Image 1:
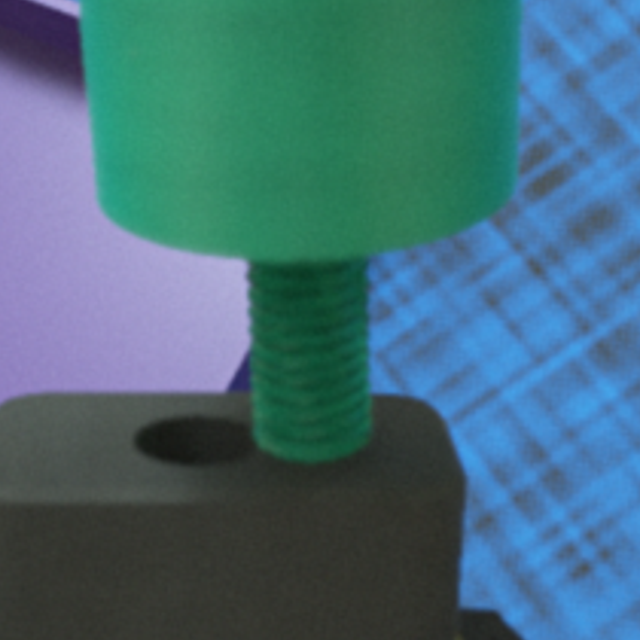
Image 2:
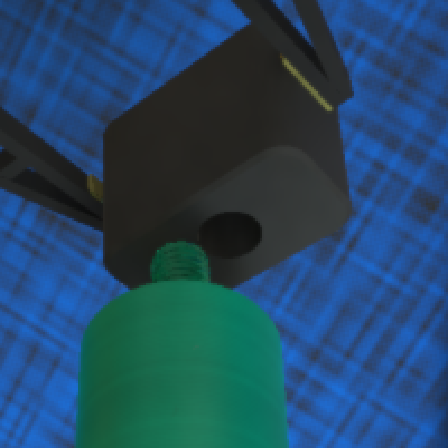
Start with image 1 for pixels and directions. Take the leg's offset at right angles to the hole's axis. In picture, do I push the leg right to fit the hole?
No
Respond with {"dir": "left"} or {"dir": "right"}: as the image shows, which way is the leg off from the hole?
{"dir": "right"}
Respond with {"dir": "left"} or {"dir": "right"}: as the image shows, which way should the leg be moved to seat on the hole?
{"dir": "left"}
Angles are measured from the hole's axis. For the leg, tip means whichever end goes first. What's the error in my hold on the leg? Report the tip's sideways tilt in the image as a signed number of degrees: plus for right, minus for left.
3.1°
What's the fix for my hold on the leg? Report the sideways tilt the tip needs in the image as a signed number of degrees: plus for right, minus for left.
-3.1°
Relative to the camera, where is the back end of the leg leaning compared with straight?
Toward the camera
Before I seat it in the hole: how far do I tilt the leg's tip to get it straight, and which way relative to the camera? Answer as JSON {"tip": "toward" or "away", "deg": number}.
{"tip": "toward", "deg": 6.9}
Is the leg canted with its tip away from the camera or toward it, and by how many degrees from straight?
Tip away from the camera, 6.9°
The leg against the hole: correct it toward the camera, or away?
away
